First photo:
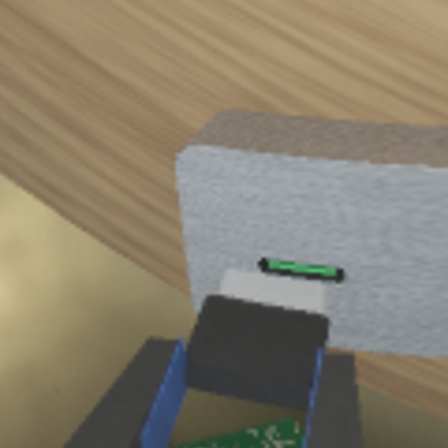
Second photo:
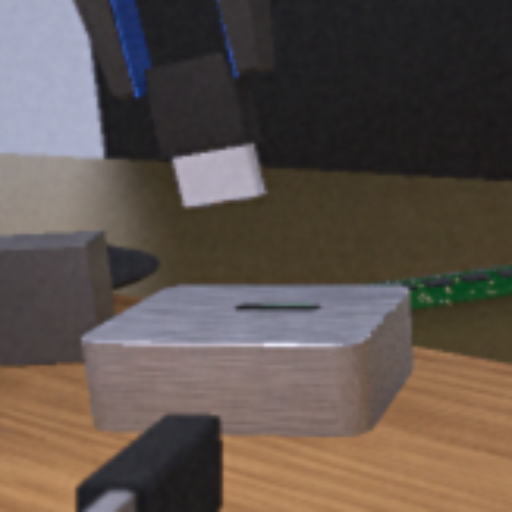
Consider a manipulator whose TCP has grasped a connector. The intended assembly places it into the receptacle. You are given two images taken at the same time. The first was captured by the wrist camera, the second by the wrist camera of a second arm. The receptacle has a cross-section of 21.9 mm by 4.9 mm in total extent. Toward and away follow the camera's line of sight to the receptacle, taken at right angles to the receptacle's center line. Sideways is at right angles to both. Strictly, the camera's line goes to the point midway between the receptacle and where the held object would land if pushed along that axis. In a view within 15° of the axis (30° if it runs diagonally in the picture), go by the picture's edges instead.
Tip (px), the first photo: [275, 283]
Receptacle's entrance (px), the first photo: [301, 270]
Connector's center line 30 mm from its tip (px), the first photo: [250, 377]
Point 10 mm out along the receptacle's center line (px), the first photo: [289, 293]
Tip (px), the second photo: [224, 200]
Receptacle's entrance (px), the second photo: [277, 307]
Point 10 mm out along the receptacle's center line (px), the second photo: [274, 269]
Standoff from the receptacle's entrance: 31 mm
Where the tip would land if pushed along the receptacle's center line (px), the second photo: [237, 326]
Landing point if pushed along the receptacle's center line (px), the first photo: [314, 211]

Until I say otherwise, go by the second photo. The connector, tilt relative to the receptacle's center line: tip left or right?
Right

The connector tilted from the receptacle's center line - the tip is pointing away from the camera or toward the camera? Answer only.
Toward

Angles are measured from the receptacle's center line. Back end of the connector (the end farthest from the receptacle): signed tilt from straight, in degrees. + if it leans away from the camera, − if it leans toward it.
3°

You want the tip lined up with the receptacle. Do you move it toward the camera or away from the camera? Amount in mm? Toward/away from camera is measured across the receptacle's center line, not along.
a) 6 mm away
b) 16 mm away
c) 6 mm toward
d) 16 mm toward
b

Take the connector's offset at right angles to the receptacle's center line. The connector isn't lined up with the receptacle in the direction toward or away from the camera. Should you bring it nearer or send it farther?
Farther
